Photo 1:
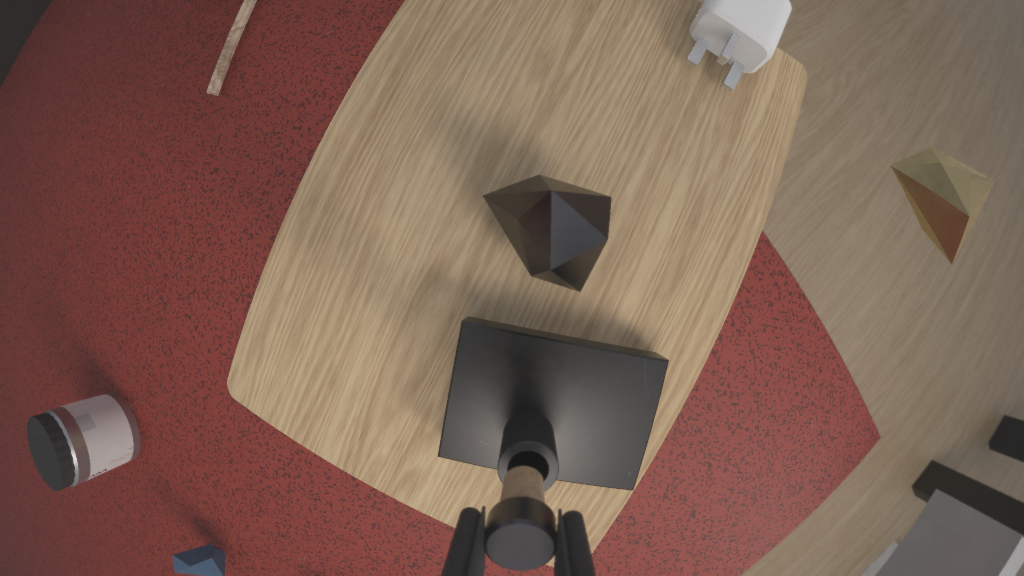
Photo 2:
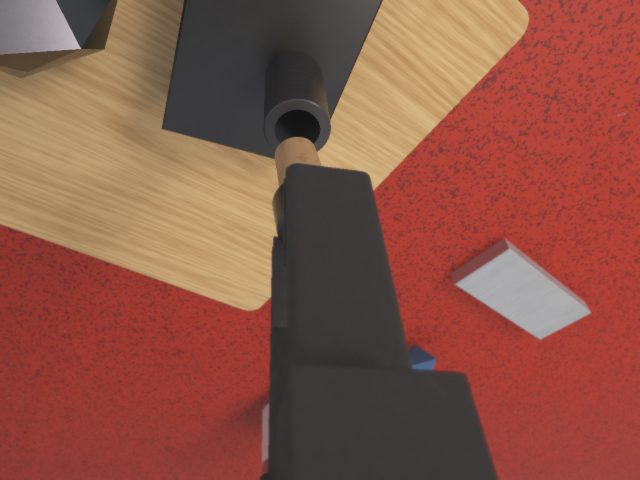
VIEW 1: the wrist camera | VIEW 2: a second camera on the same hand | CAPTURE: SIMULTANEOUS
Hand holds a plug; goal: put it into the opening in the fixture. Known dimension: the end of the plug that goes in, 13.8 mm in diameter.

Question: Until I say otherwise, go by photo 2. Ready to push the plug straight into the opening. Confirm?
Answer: No. Tilt the plug's tail end 6° to the left, pivoting on its tip. Move the plug 1.1 mm to the right and 1.3 mm toward the viewer. Then push it straight in.
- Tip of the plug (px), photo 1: (523, 482)
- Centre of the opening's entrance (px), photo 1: (528, 469)
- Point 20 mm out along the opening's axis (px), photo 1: (527, 496)
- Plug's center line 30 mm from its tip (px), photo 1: (520, 542)
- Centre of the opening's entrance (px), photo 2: (297, 130)
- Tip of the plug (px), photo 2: (295, 154)
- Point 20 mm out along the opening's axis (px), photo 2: (300, 167)
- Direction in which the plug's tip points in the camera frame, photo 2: [-0.18, -0.71, 0.68]
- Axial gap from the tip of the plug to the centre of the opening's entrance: 11.7 mm
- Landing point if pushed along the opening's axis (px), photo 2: (294, 134)
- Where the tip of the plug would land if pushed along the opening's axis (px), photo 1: (523, 467)
